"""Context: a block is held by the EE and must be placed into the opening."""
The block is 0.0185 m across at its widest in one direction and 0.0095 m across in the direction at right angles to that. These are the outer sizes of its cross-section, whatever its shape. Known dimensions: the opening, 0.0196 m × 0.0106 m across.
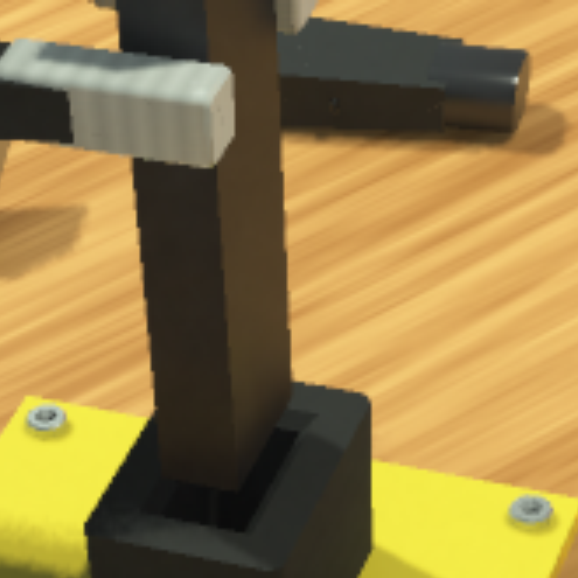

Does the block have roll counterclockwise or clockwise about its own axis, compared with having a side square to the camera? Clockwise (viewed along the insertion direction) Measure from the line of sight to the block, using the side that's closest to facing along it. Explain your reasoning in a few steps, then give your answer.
Across its tip, its midline runs from [197, 436] to [259, 447]
Square to the camera, that would run from [195, 444] to [261, 439]
So it's rolled about 23° clockwise
Answer: Clockwise
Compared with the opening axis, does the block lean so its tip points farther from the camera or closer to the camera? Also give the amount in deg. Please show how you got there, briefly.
Tip at [228, 441]
50 mm back along its center line: [200, 41]
If it were straight, that would be at [200, 41]
The difference has a component of 0.1 px closer to the camera
At about 5.19 px/mm, that's 0.1 / 5.19 = 0.0 mm
Its rear end leans asin(0.0 / 50) = 0° that way
Answer: 0°
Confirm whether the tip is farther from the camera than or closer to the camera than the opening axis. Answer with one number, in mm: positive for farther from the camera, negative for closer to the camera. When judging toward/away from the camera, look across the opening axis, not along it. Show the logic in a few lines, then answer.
Tip at [228, 441], opening at [229, 462]
Gap along the axis ≈ 3.0 mm
Pushed straight in, it lands at [230, 462]
Its miss has a component of 0.1 px closer to the camera
Scale that way ≈ 5.35 px/mm
Offset = 0.1 / 5.35 = 0.0 mm
Answer: 0.0
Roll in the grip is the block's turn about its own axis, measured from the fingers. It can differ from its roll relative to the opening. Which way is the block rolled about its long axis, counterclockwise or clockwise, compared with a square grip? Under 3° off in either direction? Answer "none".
none
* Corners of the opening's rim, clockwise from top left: [217, 405], [299, 420], [242, 522], [157, 505]
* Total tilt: 0°
